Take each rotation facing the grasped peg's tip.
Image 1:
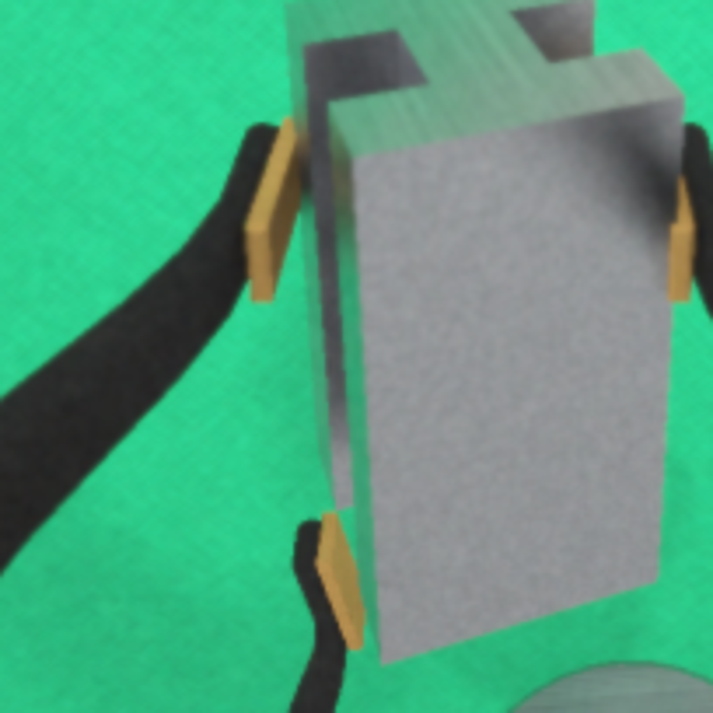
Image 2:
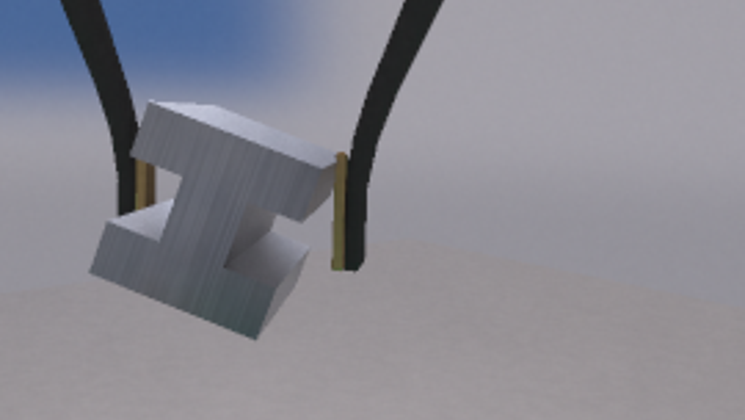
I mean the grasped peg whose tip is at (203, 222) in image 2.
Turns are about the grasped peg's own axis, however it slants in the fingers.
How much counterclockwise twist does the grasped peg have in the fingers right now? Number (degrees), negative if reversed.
-20
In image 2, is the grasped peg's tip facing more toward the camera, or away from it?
toward
